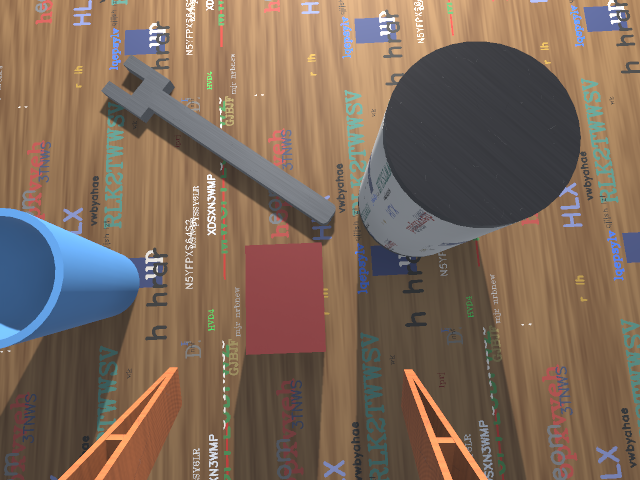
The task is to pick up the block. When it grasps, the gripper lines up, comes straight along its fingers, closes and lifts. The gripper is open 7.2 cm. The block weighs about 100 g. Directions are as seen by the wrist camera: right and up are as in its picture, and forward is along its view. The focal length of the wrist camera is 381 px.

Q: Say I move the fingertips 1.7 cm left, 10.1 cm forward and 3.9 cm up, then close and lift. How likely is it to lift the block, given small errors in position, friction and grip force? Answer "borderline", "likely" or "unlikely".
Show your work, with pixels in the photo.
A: Open fingertips: (214, 254) and (336, 255)
Their height above the table: 2.4 cm
Way in: clear.
The fingers overlap it by 3.5 cm from their tips.
Width at the pads: 4.0 cm
Once gripped, the pads press on it head-on.
Weight: about 100 g
Center of mass: (289, 297)
The pads can hold that.
Answer: likely

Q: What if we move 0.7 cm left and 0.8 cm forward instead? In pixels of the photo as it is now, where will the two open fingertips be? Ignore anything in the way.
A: (168, 377) and (377, 379)

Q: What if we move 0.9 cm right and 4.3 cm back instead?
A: (147, 463) and (486, 466)

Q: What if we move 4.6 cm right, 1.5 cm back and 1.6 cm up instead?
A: (323, 350) and (577, 352)
